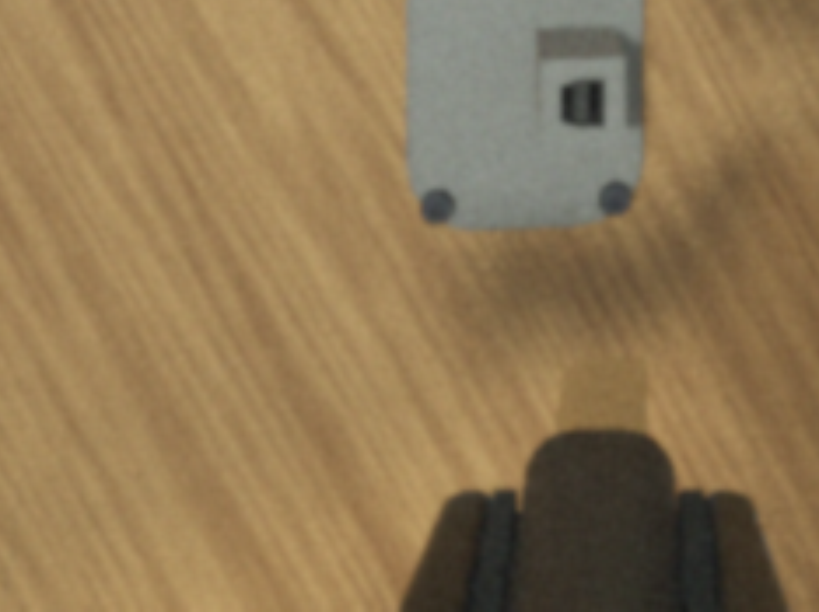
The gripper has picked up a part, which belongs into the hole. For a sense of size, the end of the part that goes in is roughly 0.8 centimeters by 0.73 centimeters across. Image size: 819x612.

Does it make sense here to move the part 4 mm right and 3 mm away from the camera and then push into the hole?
Not yet. Swing the part's rear end 6° right, pivoting on its leading end. Then make that move, and guide it straight in.
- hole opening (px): (582, 103)
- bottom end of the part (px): (604, 400)
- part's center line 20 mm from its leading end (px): (597, 573)
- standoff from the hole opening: 86 mm
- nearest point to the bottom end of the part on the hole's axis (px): (654, 424)
